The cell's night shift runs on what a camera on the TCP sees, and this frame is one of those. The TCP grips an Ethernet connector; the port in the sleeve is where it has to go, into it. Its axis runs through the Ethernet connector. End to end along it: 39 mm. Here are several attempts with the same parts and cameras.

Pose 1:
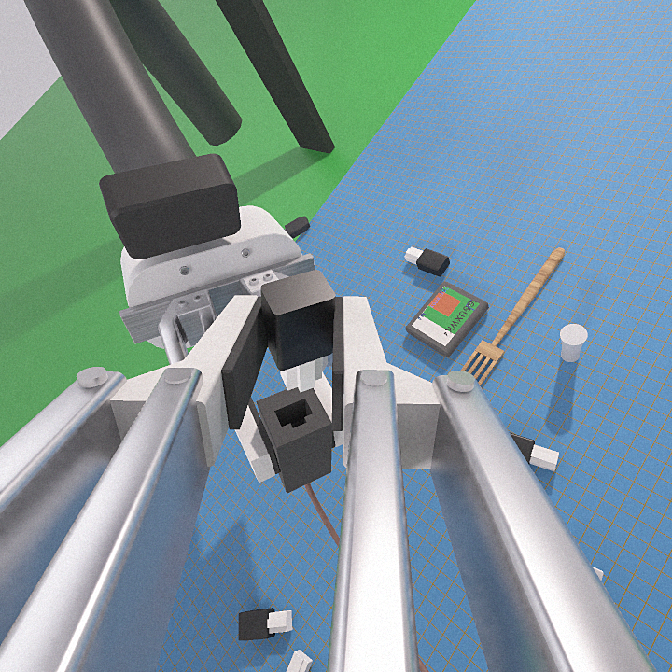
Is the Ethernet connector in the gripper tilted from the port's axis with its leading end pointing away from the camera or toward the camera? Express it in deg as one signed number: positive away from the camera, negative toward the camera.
-0.4
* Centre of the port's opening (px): (293, 412)

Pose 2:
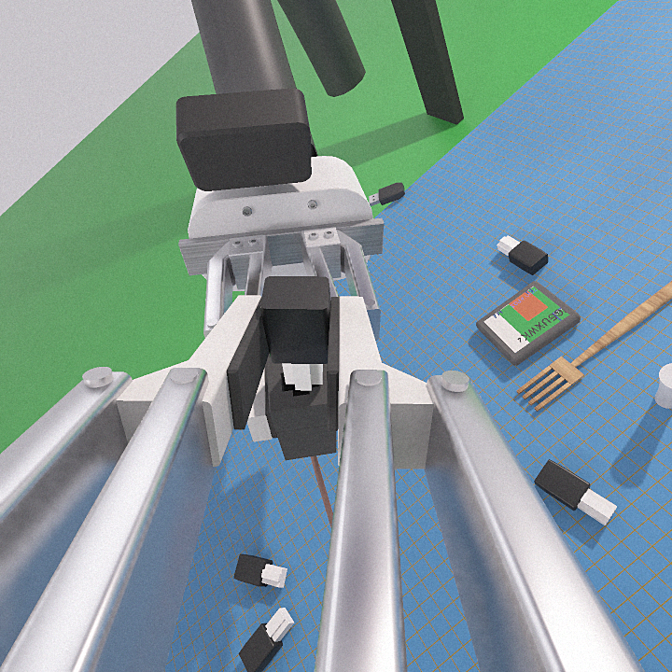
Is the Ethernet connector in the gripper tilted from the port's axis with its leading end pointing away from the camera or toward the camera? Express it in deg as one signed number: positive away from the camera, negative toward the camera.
-3.5
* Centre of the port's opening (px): (299, 379)

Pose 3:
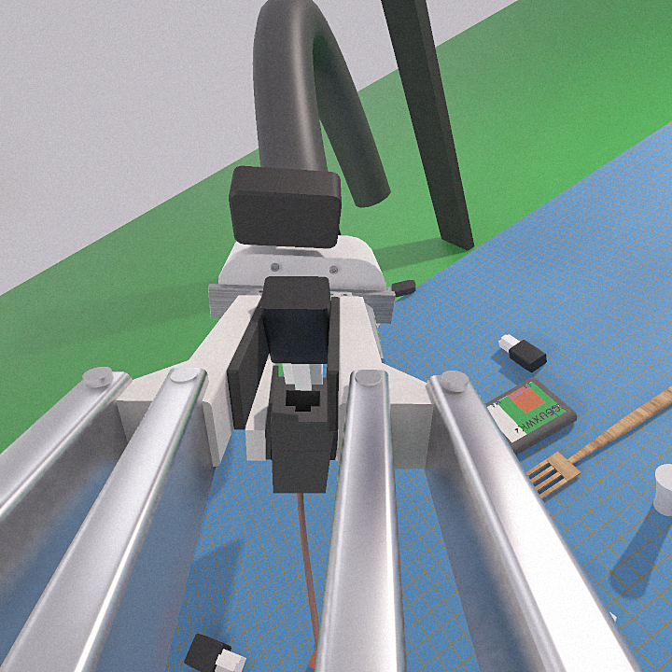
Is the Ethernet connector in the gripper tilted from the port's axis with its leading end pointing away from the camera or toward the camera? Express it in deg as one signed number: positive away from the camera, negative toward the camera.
10.2
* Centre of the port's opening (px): (303, 398)

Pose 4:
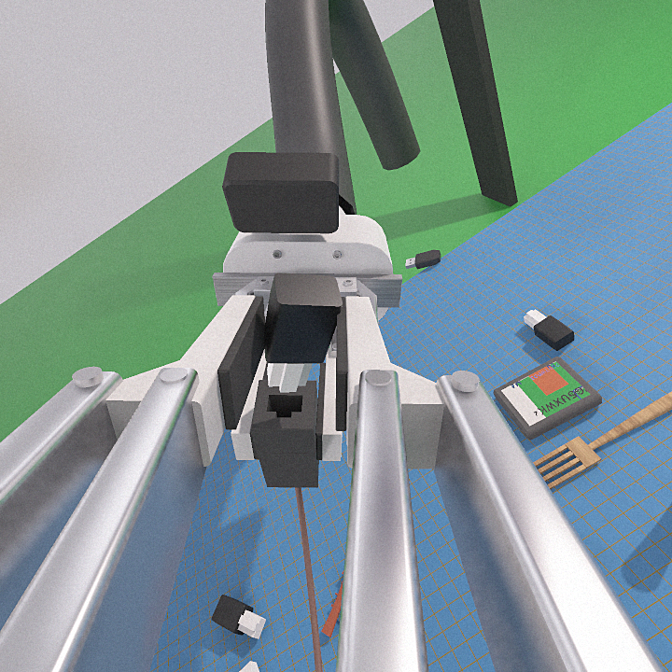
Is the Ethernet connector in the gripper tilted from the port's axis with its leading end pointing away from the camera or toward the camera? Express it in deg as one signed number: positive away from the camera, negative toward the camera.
3.5
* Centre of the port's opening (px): (285, 403)

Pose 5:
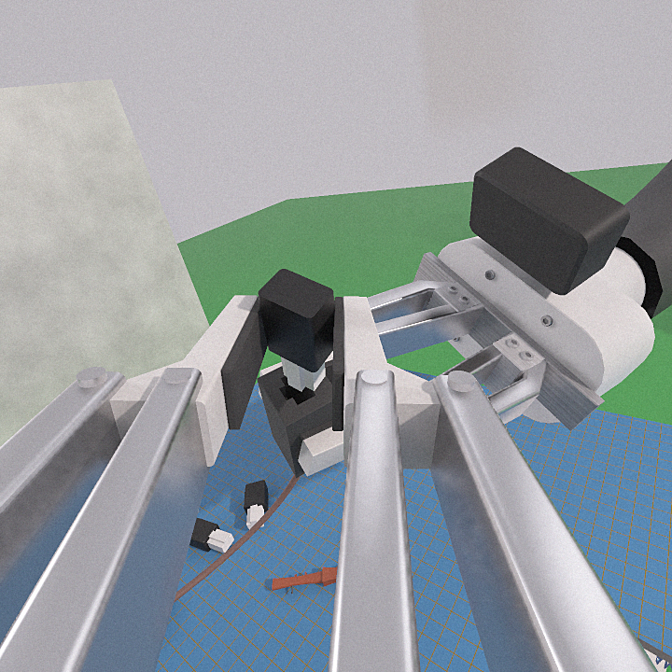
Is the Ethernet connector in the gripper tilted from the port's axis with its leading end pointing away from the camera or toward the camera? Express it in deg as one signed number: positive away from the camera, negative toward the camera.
0.0
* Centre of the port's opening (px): (297, 386)
